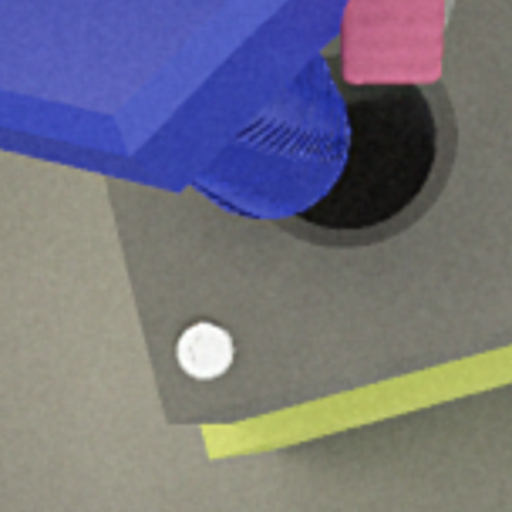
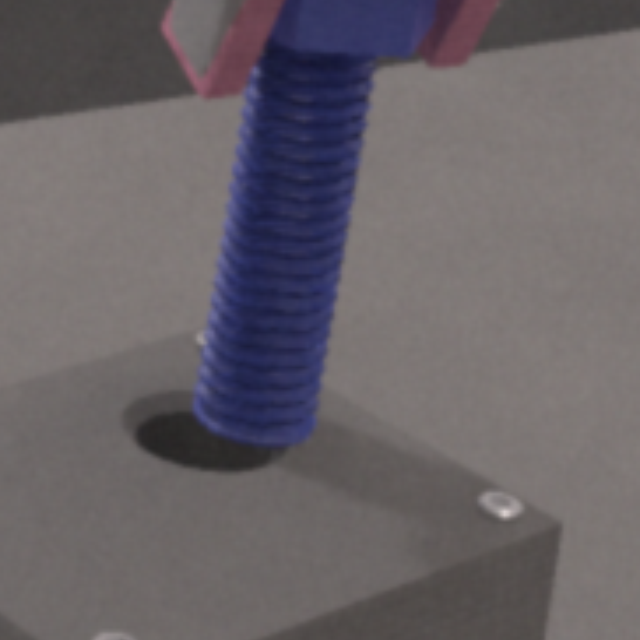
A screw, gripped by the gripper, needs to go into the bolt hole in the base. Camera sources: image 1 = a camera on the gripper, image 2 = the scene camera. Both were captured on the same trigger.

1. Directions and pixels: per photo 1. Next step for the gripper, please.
Swing the screw's upper end 3° to the right, pivoting on its lower end. Shift the screw 7.2 mm to the right. Then guide it straight in.
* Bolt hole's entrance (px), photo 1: (345, 136)
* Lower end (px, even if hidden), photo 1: (268, 139)
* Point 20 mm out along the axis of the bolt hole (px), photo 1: (330, 89)
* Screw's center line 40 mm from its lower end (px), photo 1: (180, 29)
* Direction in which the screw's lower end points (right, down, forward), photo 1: [-0.05, 0.04, 1.00]
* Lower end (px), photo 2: (252, 420)
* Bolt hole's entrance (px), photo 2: (204, 430)
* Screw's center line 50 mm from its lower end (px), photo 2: (314, 58)
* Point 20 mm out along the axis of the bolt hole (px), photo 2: (221, 288)
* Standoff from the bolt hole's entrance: 0.5 mm
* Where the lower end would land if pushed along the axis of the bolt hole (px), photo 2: (252, 423)
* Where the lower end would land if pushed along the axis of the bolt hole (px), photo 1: (269, 140)
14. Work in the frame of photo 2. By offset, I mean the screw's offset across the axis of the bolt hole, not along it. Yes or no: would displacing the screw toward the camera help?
Yes
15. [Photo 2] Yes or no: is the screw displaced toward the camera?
No
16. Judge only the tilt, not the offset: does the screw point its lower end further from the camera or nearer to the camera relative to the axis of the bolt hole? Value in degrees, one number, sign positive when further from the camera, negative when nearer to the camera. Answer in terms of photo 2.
-1
